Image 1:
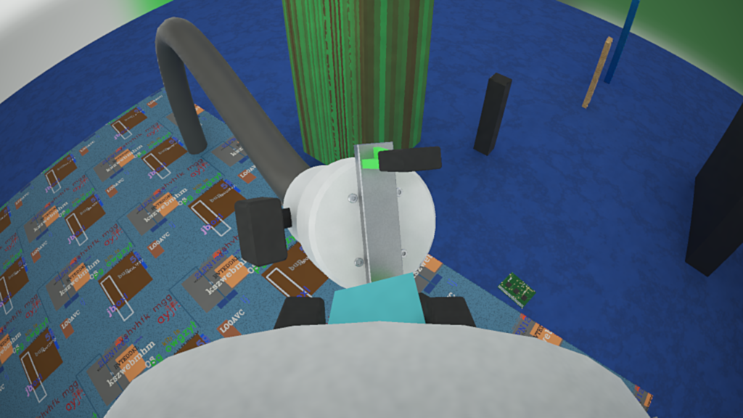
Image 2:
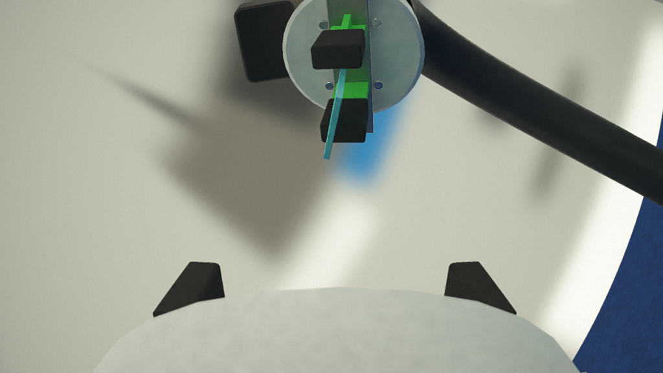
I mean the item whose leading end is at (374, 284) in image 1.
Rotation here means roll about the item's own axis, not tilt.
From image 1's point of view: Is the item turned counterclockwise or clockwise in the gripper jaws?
counterclockwise

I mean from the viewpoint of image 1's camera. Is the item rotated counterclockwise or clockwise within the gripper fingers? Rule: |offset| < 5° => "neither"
counterclockwise

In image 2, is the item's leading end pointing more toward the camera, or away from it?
toward

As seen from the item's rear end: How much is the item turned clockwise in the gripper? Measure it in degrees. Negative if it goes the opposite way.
-15
